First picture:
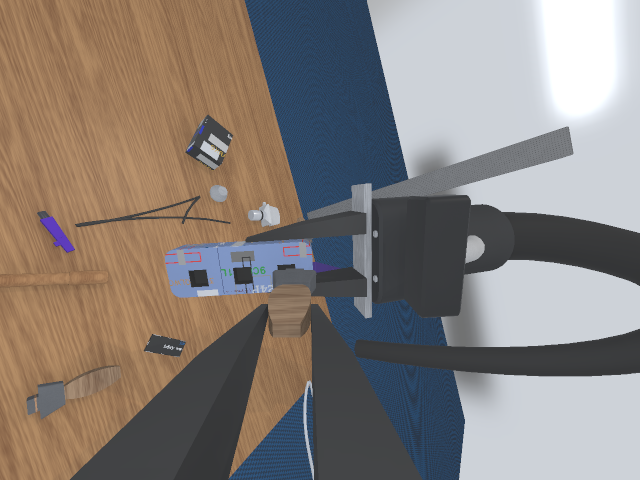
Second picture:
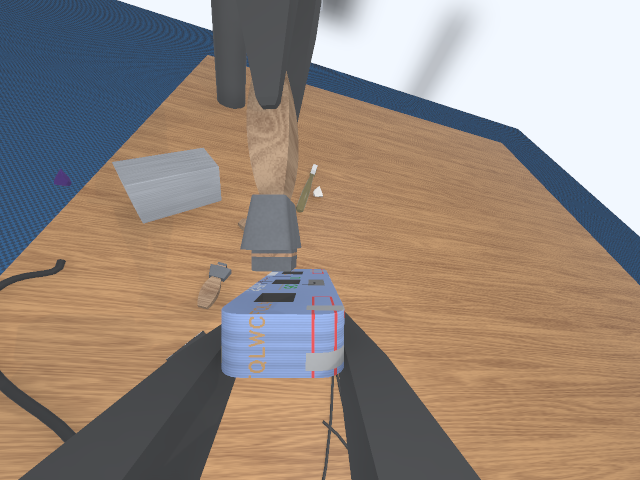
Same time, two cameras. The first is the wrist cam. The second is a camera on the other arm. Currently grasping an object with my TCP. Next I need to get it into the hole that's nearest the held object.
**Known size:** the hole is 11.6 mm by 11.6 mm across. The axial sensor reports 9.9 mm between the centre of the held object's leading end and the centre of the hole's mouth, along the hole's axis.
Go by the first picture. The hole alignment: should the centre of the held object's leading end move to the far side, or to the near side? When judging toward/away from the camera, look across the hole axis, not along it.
far side
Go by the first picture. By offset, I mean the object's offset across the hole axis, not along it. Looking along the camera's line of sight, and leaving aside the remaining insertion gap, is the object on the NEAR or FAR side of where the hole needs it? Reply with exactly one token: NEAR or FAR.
NEAR
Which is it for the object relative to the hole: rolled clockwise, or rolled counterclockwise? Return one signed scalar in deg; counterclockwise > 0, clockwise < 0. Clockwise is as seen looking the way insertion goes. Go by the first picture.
-4
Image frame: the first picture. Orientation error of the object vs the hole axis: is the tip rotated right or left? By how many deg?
0 degrees
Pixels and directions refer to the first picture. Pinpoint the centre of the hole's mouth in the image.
[286, 273]
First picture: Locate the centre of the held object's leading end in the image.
[295, 276]
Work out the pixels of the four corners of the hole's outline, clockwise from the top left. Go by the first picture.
[277, 265], [294, 264], [296, 280], [279, 281]
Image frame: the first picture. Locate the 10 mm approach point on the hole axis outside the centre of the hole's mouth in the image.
[285, 278]
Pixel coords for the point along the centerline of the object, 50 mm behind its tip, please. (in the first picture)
[288, 318]
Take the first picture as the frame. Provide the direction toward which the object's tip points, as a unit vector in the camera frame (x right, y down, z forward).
[-0.02, -0.22, 0.98]
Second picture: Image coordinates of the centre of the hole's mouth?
[276, 297]
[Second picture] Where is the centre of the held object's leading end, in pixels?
[275, 269]
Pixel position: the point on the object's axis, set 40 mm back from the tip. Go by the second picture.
[276, 135]
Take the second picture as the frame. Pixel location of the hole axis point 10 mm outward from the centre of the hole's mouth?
[276, 266]
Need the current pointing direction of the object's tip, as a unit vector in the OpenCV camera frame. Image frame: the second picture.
[-0.01, 1.00, 0.01]
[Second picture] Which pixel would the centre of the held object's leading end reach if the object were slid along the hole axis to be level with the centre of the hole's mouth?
[275, 302]
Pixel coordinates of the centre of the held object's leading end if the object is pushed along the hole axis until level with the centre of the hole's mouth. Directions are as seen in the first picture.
[295, 271]
